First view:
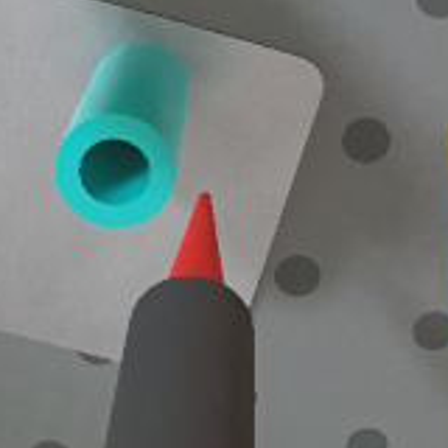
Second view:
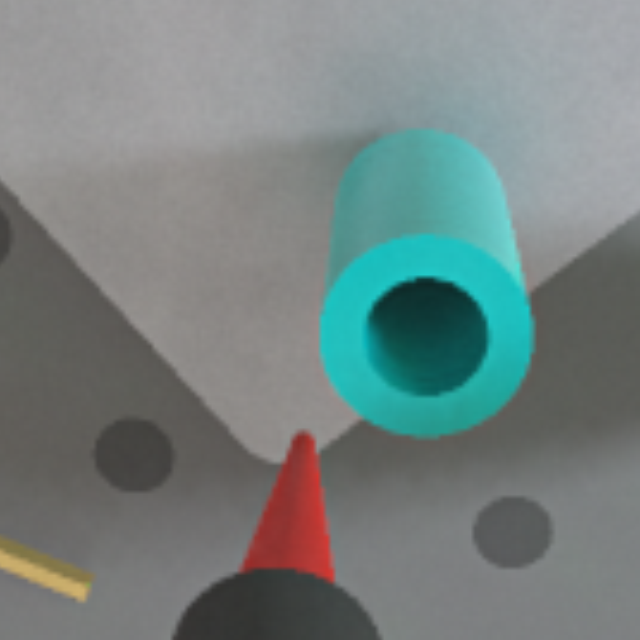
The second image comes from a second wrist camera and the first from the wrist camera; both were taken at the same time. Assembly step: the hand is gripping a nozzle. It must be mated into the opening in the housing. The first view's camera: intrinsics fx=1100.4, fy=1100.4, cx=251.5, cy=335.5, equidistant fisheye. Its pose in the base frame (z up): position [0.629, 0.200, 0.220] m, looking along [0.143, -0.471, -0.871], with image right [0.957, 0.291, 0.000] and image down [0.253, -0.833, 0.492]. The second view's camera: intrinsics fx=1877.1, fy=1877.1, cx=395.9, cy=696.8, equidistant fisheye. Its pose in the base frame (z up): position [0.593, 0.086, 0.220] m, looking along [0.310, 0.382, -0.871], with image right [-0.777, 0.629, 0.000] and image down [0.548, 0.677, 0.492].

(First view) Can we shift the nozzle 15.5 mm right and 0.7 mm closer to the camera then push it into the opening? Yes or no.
No. That move goes the wrong way. Move the nozzle 15.5 mm left and 0.7 mm closer to the camera. Then slide it straight in.
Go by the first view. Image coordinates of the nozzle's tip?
(204, 197)
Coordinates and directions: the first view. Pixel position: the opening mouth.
(114, 172)
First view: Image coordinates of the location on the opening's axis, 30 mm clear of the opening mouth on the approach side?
(90, 248)
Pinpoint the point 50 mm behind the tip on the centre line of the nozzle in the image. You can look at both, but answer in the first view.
(189, 349)
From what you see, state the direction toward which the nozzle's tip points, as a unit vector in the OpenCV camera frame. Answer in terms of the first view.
[0.00, -0.49, 0.87]
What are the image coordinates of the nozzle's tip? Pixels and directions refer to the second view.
(303, 440)
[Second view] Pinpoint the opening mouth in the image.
(426, 337)
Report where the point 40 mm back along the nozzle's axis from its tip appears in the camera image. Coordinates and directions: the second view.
(280, 631)
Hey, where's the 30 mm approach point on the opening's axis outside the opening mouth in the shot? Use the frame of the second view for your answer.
(431, 455)
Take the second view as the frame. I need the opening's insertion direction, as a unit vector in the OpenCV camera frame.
[0.00, -0.49, 0.87]
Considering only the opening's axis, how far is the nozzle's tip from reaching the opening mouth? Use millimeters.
1.3 mm
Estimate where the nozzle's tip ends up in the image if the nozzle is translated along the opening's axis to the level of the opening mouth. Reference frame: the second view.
(304, 436)
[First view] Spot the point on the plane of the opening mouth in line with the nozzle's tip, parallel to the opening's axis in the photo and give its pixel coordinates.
(205, 194)
